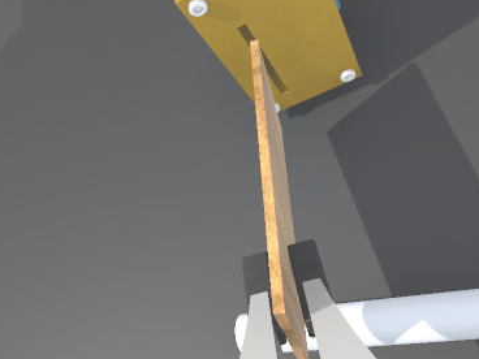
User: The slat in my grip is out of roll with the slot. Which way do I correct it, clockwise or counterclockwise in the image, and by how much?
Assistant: Counterclockwise, by 11°.

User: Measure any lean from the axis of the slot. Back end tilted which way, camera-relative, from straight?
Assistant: Toward the camera.

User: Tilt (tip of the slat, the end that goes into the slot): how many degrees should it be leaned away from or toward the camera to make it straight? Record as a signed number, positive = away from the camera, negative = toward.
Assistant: -10°

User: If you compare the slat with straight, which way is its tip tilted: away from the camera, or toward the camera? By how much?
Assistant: Away from the camera, 10 degrees

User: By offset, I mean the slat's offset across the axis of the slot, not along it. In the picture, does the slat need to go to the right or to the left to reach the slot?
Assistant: It needs to go to the right.

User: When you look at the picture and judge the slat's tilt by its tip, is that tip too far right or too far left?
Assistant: The tip is too far right.

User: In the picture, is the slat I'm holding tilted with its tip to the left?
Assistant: No
